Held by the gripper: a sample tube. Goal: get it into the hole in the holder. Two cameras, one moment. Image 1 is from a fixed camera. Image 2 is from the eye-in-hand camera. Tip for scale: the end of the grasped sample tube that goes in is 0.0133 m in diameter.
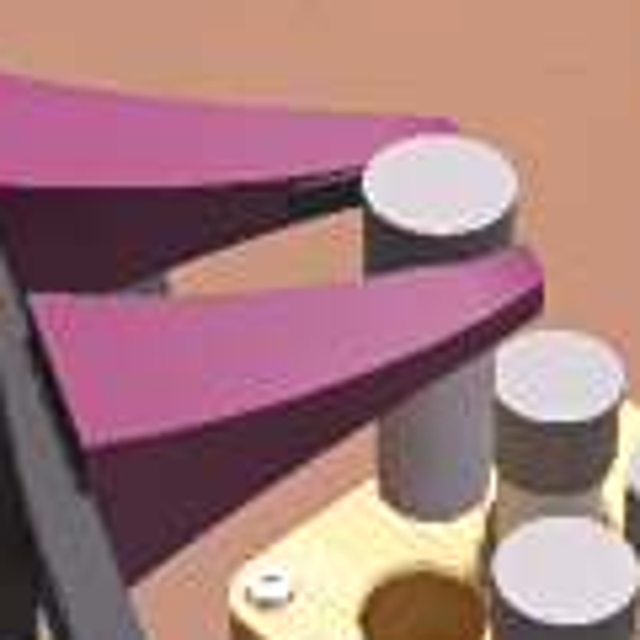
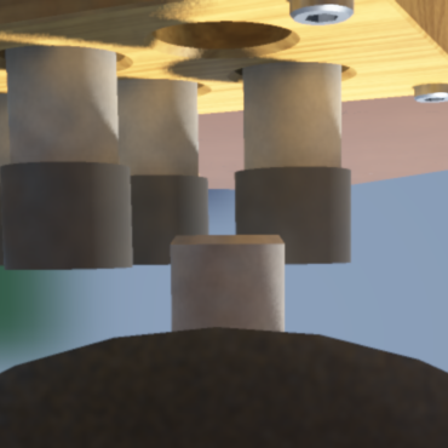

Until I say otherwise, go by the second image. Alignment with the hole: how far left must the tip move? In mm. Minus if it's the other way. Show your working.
Tip at [227, 235], hole at [221, 41]
Gap along the axis ≈ 21.6 mm
Pushed straight in, it lands at [224, 43]
Its miss has a component of 2.4 px right
Scale that way ≈ 8.88 px/mm
Offset = 2.4 / 8.88 = 0.3 mm
=> +0.3

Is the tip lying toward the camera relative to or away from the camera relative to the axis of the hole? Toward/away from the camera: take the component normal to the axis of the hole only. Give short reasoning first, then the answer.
The second image: tip at [227, 235], hole at [221, 41]
The first image: tip at [432, 485], hole at [422, 614]
Let g be the gap along the axis, d the offset away from the second image's camera, and s the offset to the right in the second image
s ≈ 0.3 mm
In the second image it looks 21.2 mm out along the axis: 0.97 g + 0.23 d = 21.2
In the first image it looks 0.8 mm across the axis (right is positive): 0.94 d - 0.34 s = 0.8
Solving: g = 21.6 mm, d = 1.0 mm
=> away
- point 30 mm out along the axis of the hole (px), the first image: [426, 437]
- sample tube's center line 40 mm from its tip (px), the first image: [439, 220]
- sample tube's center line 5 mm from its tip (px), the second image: [227, 278]
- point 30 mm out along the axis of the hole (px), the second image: [226, 308]
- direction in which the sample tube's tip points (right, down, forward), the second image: [-0.01, -0.99, -0.12]
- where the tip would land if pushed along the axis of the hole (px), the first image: [429, 610]

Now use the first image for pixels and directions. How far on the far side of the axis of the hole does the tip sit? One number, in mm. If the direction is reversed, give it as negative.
+0.6

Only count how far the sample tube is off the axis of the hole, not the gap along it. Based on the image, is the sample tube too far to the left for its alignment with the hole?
No

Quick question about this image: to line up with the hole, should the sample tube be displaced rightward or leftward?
It should be displaced leftward.
